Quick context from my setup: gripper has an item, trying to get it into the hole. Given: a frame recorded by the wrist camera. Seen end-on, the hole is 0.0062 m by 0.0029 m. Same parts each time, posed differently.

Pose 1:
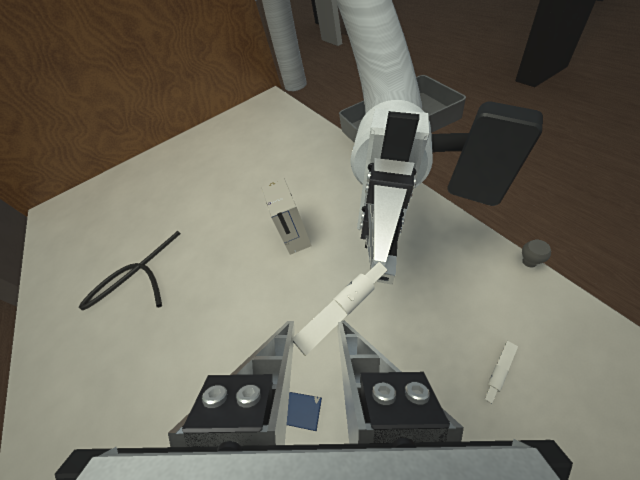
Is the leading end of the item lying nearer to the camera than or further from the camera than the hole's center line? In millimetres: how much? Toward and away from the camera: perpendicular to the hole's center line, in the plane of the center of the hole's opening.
12 mm nearer
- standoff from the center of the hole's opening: 2 mm

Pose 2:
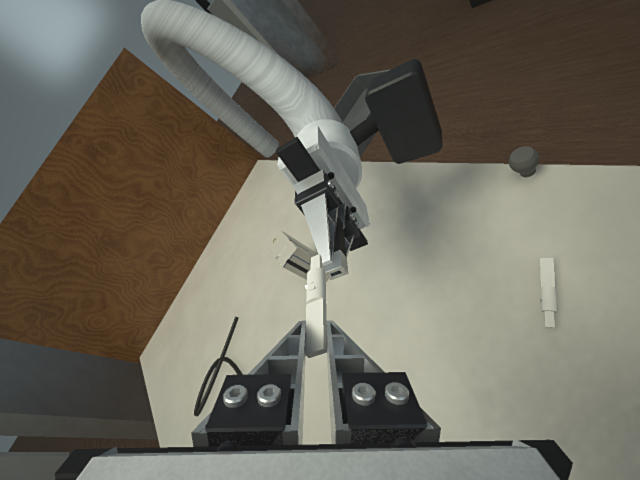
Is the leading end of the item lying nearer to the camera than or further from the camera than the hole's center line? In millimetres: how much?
18 mm nearer
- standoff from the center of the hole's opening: 3 mm

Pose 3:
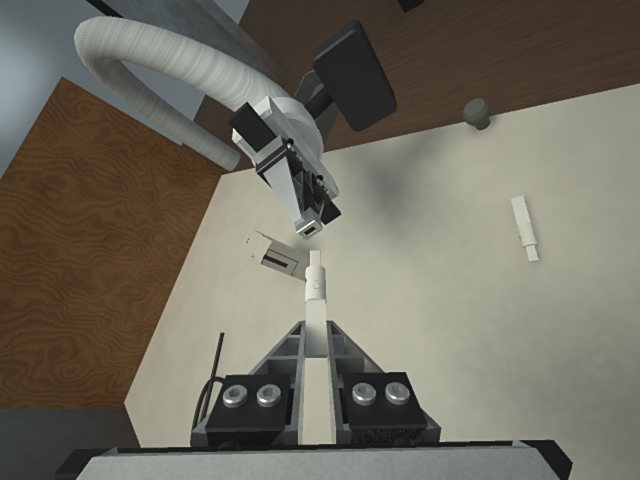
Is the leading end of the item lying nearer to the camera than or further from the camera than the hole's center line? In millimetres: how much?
3 mm further
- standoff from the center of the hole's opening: 12 mm

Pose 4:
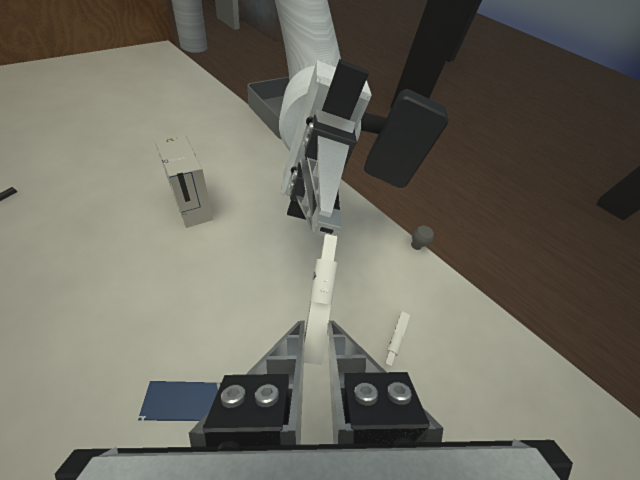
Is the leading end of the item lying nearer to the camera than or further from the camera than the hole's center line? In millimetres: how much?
5 mm nearer
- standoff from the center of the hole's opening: 8 mm

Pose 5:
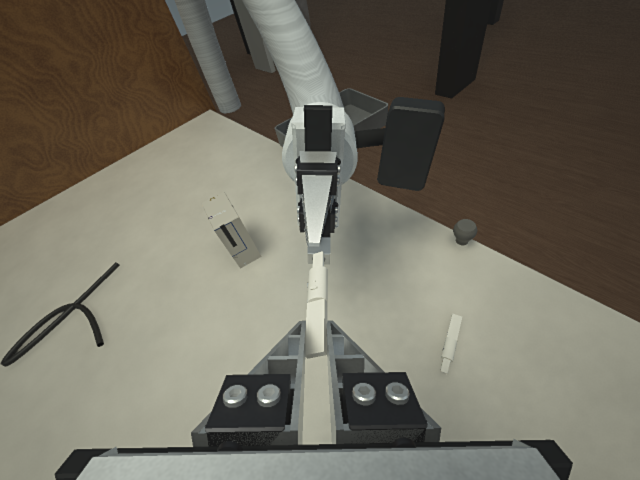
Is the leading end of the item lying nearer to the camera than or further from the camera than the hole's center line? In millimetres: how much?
4 mm nearer
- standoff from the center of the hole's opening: 0 mm

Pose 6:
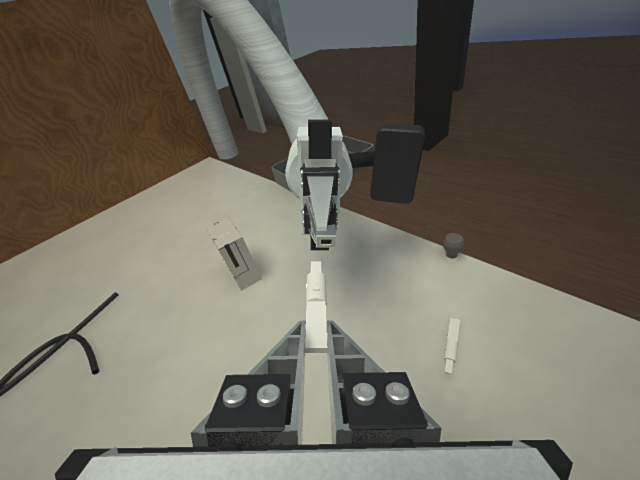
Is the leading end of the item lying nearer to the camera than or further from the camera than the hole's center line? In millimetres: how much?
0 mm
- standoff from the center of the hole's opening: 19 mm

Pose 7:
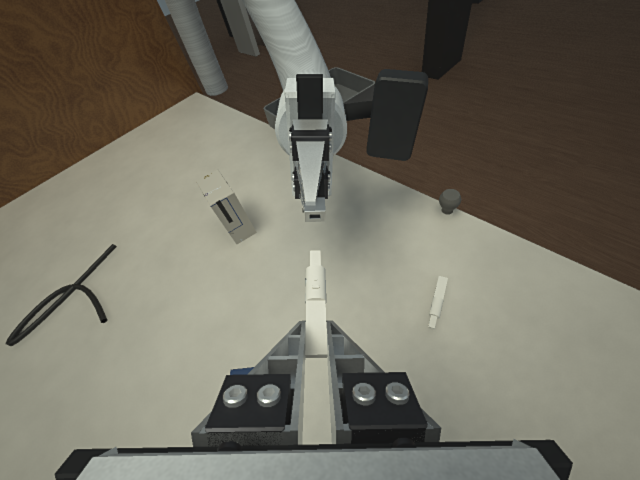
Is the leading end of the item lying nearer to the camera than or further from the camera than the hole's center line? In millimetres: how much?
0 mm
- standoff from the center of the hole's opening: 26 mm
